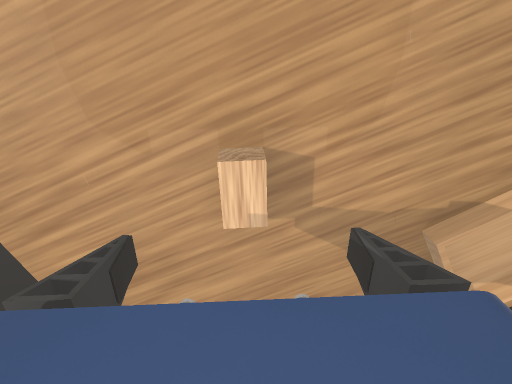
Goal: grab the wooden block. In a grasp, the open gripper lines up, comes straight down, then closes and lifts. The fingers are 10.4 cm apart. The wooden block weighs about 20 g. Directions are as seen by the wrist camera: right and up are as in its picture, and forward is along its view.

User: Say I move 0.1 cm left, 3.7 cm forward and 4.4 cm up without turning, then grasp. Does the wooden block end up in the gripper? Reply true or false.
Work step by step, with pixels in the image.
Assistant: Open fingertips: [157, 164] and [328, 160]
Their height above the table: 1.8 cm
Way in: clear.
The fingers overlap it by 0.8 cm from their tips.
Width at the pads: 2.8 cm
Once gripped, the pads press on it head-on.
Weight: about 20 g
Center of mass: [243, 187], 1.8 cm horizontally from the middle of where it's gripped
The pads can hold that.
Answer: true
